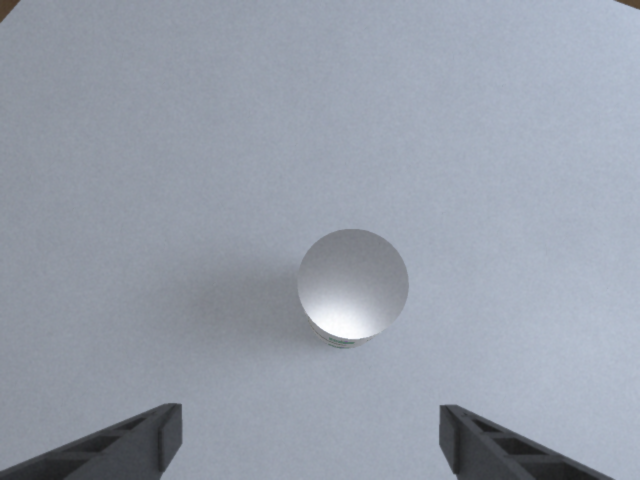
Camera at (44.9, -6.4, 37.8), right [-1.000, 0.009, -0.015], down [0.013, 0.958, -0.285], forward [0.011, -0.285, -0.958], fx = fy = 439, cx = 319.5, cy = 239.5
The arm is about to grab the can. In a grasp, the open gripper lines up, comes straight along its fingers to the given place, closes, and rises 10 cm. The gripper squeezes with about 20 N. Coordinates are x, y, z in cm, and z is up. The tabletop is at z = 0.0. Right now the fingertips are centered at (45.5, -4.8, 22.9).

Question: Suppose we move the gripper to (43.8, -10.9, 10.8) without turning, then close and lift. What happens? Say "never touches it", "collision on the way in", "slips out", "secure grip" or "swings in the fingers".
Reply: secure grip

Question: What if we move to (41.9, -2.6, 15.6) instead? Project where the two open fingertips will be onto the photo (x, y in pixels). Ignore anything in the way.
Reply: (305, 454) and (482, 455)

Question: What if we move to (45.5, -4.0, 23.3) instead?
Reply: (176, 452) and (444, 453)

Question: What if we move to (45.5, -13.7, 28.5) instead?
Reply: (140, 65) and (463, 63)

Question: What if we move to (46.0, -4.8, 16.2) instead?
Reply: (217, 406) and (392, 407)

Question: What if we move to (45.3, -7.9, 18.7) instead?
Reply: (222, 332) and (411, 332)

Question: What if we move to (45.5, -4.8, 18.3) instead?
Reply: (216, 410) and (412, 411)
